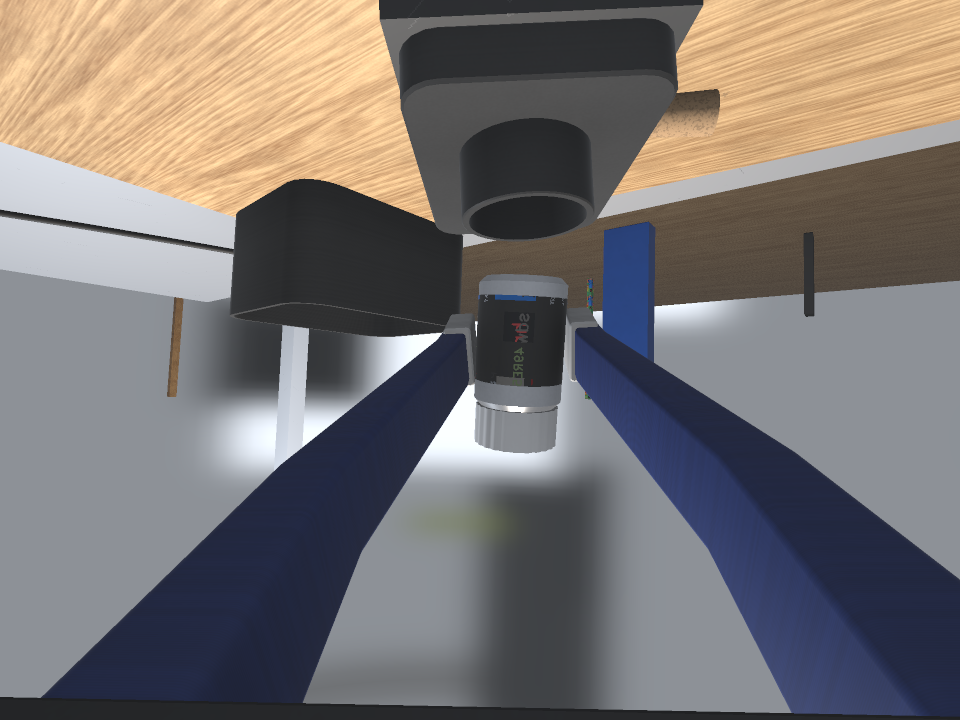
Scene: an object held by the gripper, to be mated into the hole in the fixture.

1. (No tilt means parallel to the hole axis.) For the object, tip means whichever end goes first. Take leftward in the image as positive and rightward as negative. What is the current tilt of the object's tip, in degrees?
-6°

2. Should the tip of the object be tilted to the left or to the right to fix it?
The tip should be tilted to the left.

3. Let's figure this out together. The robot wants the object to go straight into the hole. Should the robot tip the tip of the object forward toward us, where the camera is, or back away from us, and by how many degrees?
Back away from us, 9 degrees.

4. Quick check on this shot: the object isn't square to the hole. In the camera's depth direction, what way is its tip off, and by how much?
Toward the camera, 9°
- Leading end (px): (523, 277)
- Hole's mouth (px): (527, 220)
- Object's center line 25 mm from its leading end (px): (519, 358)
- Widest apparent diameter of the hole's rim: 118 px
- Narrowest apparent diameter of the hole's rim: 43 px
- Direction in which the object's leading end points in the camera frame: [0.05, -0.99, -0.11]
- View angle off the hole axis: 70 degrees
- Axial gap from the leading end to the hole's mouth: 18.0 mm
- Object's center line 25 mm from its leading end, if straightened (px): (527, 358)
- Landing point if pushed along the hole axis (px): (521, 220)
